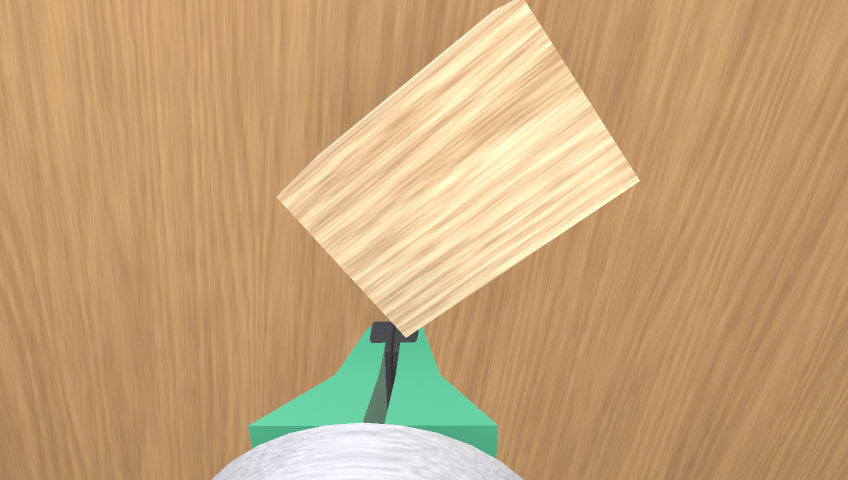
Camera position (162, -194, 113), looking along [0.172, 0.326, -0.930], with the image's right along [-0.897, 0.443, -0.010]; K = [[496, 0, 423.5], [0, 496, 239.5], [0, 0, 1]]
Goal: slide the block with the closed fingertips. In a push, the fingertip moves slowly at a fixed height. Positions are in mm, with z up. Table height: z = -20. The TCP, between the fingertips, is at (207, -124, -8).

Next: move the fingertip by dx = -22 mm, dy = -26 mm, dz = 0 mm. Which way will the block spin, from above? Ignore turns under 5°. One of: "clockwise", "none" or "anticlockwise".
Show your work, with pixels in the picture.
The push goes from (396, 352) to (426, 245).
In the picture, it goes mostly up.
The center of mass is at (451, 165). Projected to the push's height, it's at (450, 157).
The push's line passes through the center of mass.
Pushing up, through the center of mass, slides it with almost no turn.
Answer: none
